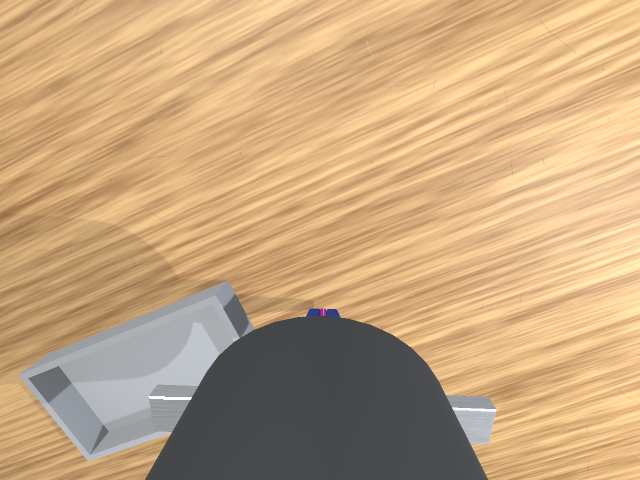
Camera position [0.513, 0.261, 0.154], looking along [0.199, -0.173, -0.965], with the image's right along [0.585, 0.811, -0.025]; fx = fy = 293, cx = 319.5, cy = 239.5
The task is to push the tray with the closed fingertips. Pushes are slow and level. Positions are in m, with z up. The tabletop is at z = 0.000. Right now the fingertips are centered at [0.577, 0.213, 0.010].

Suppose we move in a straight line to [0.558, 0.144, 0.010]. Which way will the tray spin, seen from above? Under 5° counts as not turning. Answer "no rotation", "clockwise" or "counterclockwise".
no rotation

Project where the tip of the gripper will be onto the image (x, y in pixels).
[207, 349]

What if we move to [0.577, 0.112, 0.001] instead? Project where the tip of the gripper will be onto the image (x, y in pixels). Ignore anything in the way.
[194, 387]

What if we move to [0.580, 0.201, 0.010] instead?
[309, 326]

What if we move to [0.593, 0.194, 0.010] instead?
[313, 349]

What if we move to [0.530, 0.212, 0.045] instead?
[251, 271]

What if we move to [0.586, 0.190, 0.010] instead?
[299, 344]

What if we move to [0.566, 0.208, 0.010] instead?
[305, 302]

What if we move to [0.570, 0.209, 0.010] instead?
[310, 306]
